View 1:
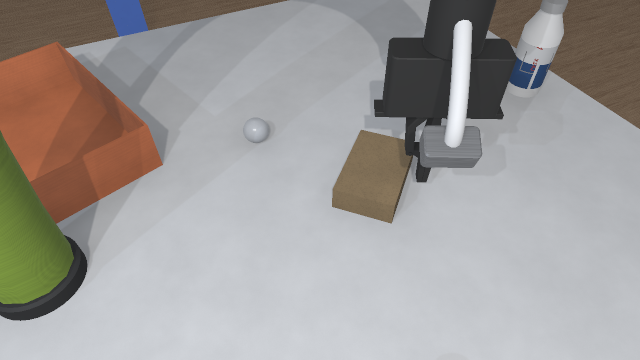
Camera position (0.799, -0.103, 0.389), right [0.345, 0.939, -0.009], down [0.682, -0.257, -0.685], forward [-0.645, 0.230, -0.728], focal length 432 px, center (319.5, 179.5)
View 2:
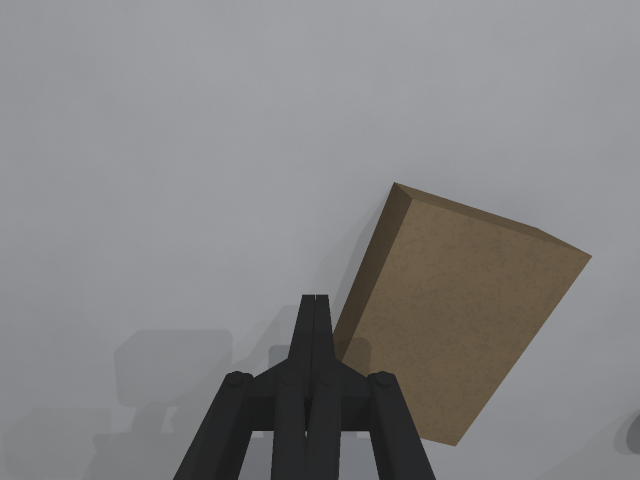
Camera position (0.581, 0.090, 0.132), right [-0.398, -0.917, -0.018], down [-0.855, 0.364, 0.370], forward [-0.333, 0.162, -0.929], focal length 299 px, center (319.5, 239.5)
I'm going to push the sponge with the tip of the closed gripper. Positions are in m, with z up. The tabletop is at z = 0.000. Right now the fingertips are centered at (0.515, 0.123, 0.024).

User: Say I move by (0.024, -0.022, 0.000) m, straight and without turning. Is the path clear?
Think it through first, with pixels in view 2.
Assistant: Path of the gripper's tip: (315, 307) to (343, 242)
Height above the table: 0.024 m to 0.024 m
Nothing is in the way.
Answer: Yes
